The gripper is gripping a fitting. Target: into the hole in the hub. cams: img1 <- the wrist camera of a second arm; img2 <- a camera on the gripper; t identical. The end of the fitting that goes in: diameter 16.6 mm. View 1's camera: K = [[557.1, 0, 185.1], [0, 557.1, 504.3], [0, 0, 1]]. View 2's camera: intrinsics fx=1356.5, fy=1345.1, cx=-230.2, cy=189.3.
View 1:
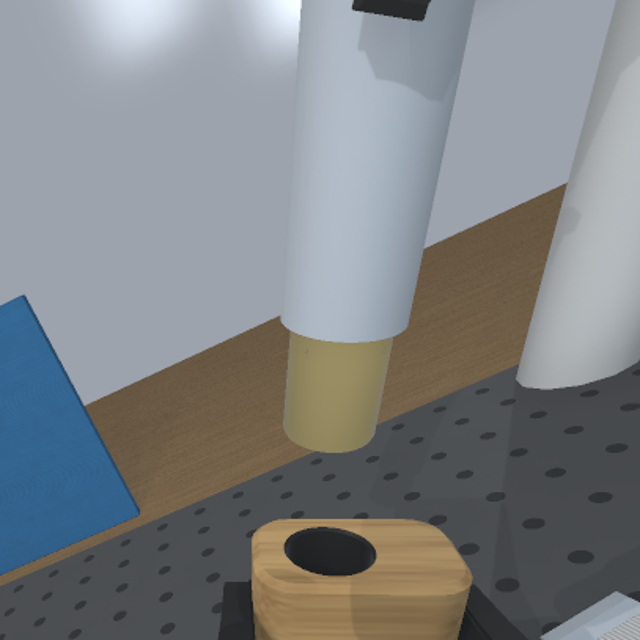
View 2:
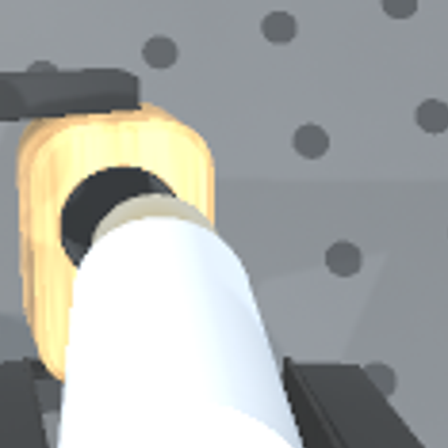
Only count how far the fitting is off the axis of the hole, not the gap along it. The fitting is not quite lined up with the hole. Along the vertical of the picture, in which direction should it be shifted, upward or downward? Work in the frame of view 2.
Downward
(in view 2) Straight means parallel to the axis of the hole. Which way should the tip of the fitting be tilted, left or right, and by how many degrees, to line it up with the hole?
Left, 9 degrees
